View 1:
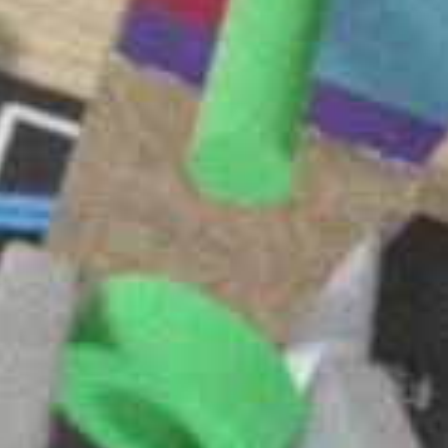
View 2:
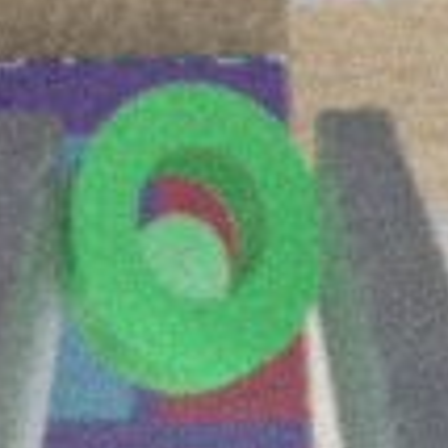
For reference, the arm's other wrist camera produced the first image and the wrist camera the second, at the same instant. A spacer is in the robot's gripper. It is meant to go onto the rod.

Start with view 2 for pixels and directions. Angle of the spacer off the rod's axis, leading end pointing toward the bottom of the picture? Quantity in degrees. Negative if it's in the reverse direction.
6

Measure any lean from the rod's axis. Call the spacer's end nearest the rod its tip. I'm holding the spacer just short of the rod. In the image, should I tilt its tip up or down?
Up
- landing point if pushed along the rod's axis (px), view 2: (177, 274)
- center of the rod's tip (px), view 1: (239, 169)
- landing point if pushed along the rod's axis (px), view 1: (239, 168)

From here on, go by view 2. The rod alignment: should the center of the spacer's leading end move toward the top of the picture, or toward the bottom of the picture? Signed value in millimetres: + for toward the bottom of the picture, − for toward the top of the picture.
-0.2
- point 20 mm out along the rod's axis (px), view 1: (208, 303)
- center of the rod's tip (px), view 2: (176, 272)
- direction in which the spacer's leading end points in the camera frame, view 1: [0.50, -0.75, 0.43]
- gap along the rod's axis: 27.3 mm
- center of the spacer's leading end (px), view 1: (195, 357)
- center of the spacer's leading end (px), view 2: (175, 243)
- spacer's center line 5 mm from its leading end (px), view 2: (188, 231)

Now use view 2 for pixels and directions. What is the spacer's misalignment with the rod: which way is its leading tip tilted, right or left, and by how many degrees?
Left, 16 degrees
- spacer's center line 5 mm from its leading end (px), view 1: (172, 393)

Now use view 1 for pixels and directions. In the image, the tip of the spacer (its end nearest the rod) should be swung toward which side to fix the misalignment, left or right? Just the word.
left

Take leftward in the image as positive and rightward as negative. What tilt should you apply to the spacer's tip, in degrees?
17°
